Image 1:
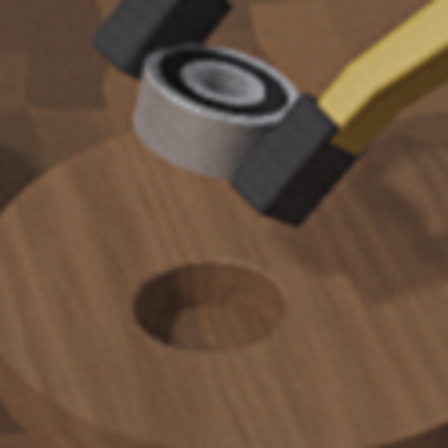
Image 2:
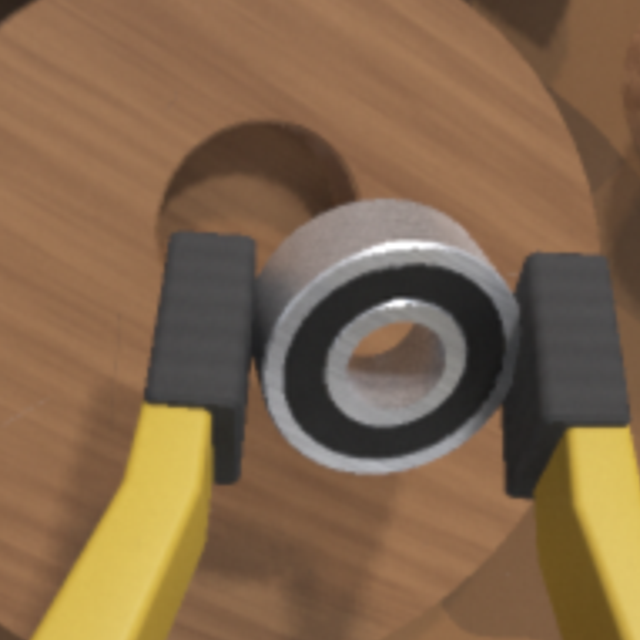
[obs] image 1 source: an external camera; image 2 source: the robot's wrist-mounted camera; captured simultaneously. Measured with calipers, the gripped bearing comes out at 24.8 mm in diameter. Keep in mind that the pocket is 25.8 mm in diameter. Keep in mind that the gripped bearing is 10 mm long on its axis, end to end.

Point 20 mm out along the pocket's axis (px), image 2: (317, 264)

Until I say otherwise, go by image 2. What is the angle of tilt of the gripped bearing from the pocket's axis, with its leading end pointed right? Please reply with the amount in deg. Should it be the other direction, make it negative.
+7.7
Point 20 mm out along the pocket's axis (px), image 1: (207, 203)

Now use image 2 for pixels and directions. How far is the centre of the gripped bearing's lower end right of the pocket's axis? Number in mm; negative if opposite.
+2.1

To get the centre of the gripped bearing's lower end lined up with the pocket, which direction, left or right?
Left
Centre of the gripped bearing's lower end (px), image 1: (209, 138)
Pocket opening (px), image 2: (262, 228)
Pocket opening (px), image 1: (210, 303)

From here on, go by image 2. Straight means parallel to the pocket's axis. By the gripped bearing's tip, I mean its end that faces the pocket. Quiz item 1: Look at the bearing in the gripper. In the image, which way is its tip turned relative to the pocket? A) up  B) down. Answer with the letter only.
A
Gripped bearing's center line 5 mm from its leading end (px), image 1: (216, 110)
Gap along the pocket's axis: 29.7 mm
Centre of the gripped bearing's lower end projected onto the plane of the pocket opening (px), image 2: (278, 252)
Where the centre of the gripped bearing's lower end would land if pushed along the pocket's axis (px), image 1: (214, 290)
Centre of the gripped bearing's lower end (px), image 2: (370, 314)

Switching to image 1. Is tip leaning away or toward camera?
toward

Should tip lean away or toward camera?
away
